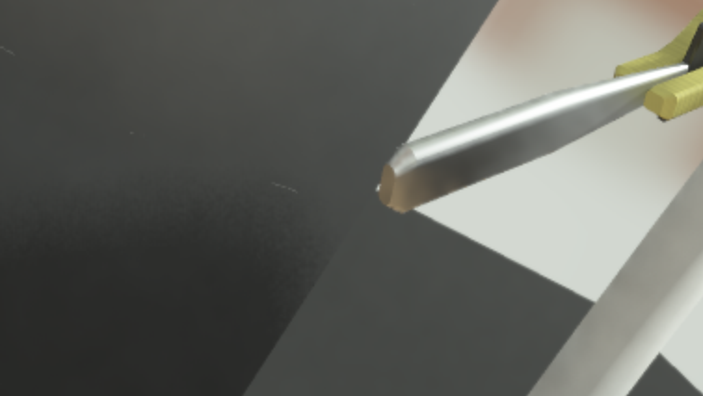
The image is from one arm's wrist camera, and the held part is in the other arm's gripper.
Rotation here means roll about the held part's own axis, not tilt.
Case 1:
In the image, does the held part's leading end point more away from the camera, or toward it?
Toward

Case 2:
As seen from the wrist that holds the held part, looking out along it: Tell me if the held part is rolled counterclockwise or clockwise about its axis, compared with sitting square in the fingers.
Counterclockwise
